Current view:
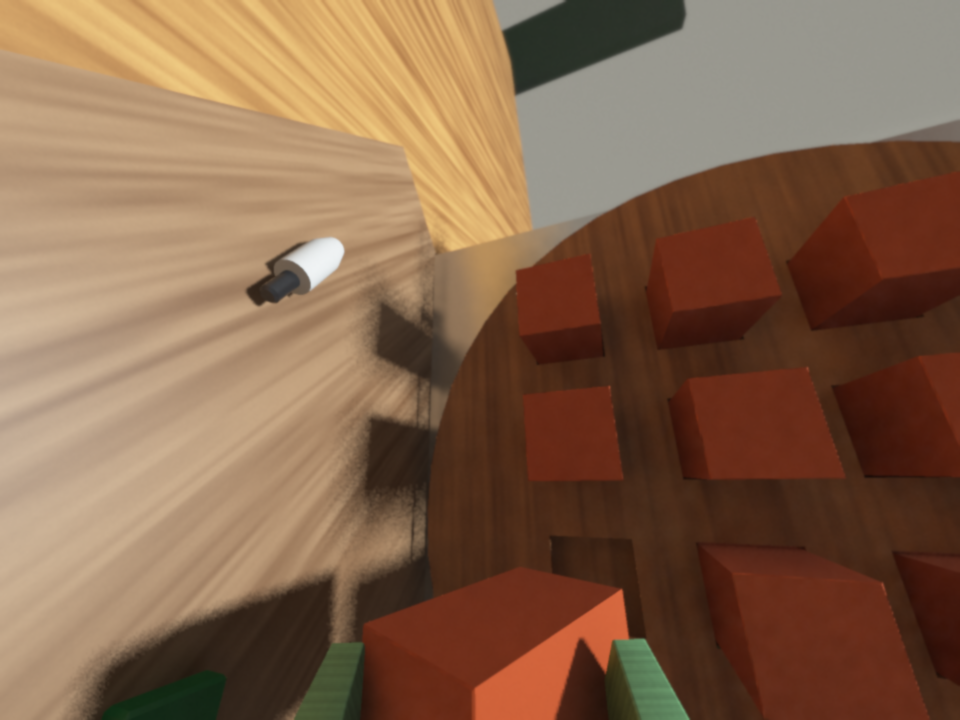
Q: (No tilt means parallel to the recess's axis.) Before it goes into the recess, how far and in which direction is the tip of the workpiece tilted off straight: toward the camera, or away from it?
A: 8° toward the camera
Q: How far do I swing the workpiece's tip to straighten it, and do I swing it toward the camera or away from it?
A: 8°, away from the camera
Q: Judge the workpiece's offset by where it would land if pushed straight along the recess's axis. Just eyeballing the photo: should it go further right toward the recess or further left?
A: It should go further right.
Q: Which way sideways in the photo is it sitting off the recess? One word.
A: left
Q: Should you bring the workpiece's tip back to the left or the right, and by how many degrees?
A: The left, 22°
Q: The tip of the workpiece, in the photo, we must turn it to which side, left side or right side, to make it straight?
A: left
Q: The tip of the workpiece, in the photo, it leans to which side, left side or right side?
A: right
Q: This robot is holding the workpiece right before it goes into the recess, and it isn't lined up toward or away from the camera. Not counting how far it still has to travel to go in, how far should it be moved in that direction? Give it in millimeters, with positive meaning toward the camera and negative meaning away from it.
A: +1.1 mm
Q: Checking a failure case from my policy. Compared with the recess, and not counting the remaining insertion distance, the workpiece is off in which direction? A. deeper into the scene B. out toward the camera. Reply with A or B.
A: A
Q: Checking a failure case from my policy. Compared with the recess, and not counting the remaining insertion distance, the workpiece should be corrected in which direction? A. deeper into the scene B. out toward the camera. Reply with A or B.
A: B
